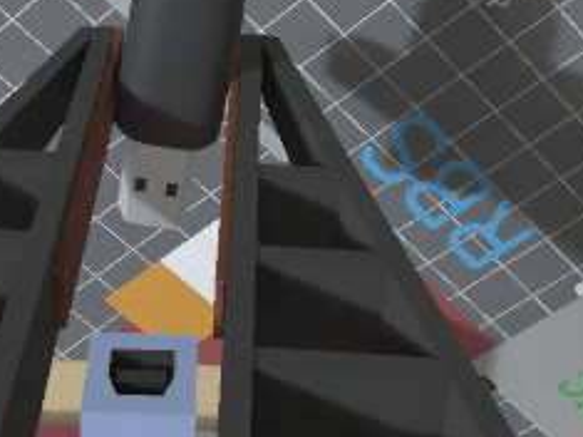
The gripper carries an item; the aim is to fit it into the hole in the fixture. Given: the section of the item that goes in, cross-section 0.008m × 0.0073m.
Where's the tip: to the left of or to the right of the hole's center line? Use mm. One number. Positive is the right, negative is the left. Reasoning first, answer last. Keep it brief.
Tip at [152, 207], hole at [141, 372]
Gap along the axis ≈ 26.9 mm
Pushed straight in, it lands at [151, 374]
Its miss has a component of 10.1 px to the right
Scale that way ≈ 7.86 px/mm
Offset = 10.1 / 7.86 = 1.3 mm
Answer: 1.3

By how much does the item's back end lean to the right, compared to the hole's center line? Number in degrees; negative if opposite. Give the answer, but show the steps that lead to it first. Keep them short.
Tip at [152, 207]
20 mm back along its center line: [177, 61]
If it were straight, that would be at [152, 60]
The difference has a component of 25.2 px to the right
At about 9.27 px/mm, that's 25.2 / 9.27 = 2.7 mm
Its back end leans asin(2.7 / 20) = 8° that way, so its tip points to the left
Answer: 8

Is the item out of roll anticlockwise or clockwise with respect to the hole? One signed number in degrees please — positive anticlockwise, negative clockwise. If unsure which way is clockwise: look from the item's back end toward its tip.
-3

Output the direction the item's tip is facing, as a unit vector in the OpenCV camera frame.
[-0.16, 0.87, 0.47]
